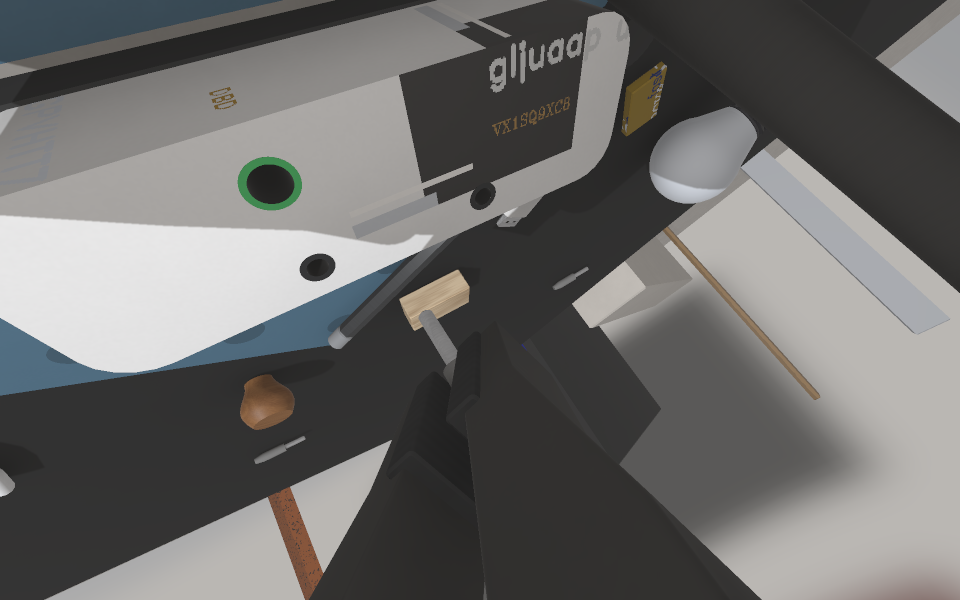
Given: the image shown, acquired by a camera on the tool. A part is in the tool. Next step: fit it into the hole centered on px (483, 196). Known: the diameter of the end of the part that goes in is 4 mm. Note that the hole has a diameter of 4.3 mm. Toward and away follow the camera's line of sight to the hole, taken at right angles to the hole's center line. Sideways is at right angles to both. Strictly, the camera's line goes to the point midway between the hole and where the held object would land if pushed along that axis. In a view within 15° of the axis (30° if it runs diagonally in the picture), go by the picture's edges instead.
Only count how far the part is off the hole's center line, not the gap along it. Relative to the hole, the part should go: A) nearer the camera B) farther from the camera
A

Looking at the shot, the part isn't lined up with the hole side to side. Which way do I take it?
Right

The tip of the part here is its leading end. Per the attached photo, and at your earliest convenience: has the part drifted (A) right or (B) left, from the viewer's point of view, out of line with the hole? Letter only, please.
B
